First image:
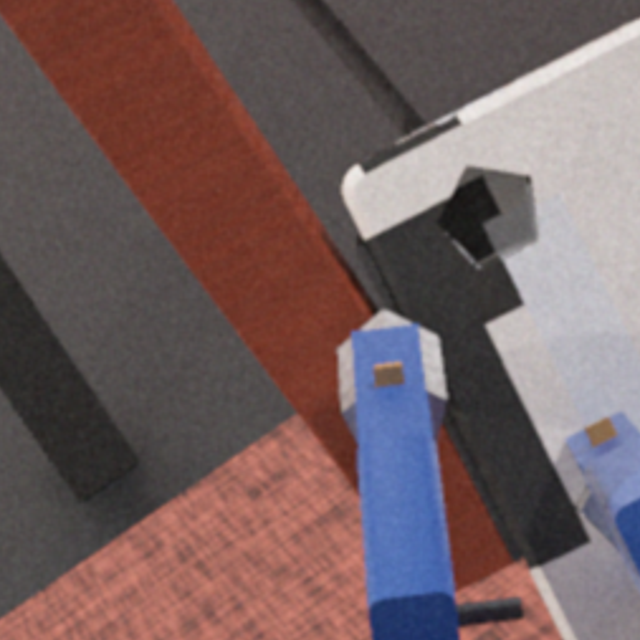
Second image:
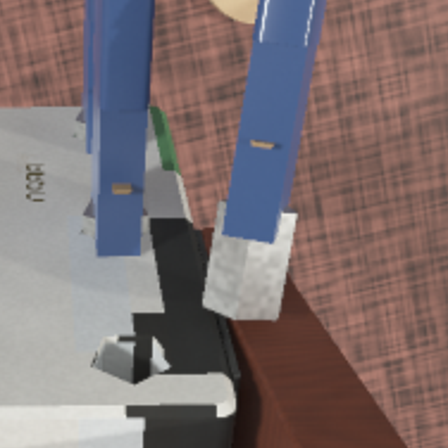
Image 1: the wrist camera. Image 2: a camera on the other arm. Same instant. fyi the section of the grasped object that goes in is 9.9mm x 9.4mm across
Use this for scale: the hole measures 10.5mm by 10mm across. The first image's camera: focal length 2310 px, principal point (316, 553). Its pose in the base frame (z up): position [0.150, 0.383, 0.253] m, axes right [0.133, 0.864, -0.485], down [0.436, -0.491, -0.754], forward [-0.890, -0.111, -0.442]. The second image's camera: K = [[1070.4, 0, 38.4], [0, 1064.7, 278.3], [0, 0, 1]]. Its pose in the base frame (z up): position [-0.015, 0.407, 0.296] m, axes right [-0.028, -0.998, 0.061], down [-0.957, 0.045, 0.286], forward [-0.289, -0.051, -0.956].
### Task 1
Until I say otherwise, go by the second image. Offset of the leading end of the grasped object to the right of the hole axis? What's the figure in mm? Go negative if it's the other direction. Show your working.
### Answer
Tip at (241, 310), hole at (131, 357)
Gap along the axis ≈ 1.5 mm
Pushed straight in, it lands at (239, 319)
Its miss has a component of 104.9 px to the right
Scale that way ≈ 7.8 px/mm
Offset = 104.9 / 7.8 = 13.4 mm
So: 13.4

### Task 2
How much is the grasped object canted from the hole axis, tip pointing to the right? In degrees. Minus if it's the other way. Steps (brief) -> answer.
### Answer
Tip at (241, 310)
30 mm back along its center line: (280, 82)
If it were straight, that would be at (266, 102)
The difference has a component of 16.4 px to the right
At about 8.5 px/mm, that's 16.4 / 8.5 = 1.9 mm
Its back end leans asin(1.9 / 30) = 4° that way, so its tip points to the left
So: -4

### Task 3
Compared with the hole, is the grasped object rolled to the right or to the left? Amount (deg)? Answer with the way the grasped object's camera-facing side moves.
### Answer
19° left

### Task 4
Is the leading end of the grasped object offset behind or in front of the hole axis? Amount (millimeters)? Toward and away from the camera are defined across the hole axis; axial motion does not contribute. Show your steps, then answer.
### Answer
Tip at (241, 310), hole at (131, 357)
Gap along the axis ≈ 1.5 mm
Pushed straight in, it lands at (239, 319)
Its miss has a component of 47.5 px away from the viewer
Scale that way ≈ 4.67 px/mm
Offset = 47.5 / 4.67 = 10.2 mm
So: 10.2 mm behind

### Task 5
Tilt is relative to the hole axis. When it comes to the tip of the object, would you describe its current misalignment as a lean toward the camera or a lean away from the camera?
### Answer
Toward
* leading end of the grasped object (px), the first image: (389, 354)
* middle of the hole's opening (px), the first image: (491, 215)
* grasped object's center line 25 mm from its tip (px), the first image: (401, 476)
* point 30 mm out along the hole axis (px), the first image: (509, 229)
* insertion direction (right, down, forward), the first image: [0.02, -0.18, 0.98]
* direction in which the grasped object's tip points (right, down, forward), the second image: [-0.11, 0.96, 0.27]
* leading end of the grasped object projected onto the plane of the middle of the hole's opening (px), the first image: (389, 353)
